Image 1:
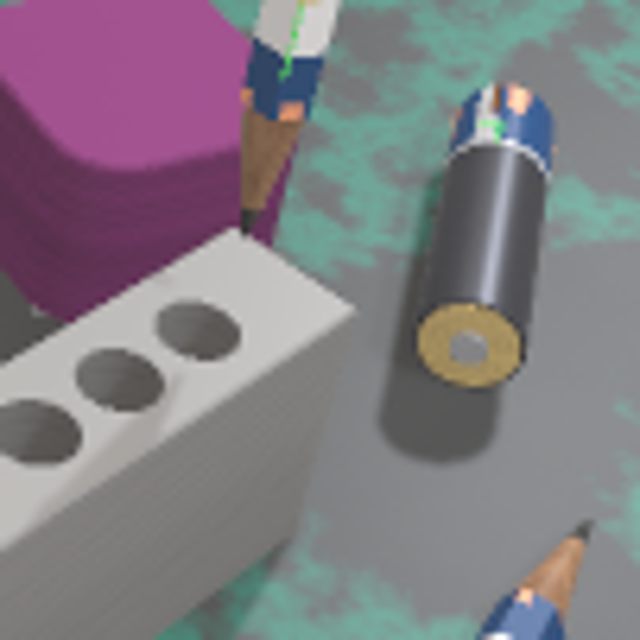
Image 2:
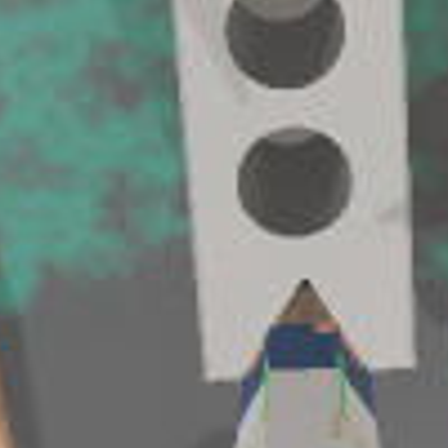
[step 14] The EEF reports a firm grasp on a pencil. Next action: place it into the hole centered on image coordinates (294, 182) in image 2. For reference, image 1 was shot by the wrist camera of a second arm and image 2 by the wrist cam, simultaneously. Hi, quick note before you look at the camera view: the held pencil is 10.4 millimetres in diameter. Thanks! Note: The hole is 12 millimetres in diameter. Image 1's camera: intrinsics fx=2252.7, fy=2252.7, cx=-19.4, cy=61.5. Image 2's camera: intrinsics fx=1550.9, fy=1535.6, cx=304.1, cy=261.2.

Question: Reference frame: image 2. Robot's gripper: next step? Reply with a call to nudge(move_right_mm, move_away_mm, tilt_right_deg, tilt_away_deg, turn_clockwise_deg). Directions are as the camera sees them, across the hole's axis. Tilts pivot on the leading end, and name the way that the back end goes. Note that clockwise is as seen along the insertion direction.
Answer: nudge(-0.1, -6.4, 1, 2, 0)
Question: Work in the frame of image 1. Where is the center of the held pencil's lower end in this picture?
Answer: (244, 236)
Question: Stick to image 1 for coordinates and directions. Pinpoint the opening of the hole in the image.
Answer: (197, 330)
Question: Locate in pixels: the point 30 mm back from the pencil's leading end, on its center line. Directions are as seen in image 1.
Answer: (286, 59)
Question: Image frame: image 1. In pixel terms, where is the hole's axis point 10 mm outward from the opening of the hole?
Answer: (210, 274)
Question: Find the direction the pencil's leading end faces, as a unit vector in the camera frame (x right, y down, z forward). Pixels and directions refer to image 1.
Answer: [-0.11, 0.79, 0.61]
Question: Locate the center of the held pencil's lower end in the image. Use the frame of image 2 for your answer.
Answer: (304, 284)
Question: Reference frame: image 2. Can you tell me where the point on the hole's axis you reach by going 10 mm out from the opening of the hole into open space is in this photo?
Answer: (297, 212)
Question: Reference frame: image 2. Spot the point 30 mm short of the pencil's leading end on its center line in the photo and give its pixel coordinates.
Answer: (306, 404)
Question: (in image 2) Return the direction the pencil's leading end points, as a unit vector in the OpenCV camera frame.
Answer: [0.00, -0.30, 0.95]
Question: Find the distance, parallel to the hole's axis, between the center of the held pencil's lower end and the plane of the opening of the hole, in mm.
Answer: 13.2 mm
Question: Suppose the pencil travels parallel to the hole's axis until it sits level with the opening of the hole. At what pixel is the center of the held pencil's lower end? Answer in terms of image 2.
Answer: (301, 240)
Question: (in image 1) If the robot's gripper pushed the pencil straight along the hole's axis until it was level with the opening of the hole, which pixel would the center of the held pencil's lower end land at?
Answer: (226, 310)
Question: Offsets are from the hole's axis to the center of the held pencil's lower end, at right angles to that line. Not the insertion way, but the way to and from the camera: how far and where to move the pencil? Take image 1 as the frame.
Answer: 5.6 mm closer to the camera
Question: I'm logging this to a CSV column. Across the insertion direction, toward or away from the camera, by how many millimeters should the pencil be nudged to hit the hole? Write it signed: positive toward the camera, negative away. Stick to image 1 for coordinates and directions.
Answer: 5.6
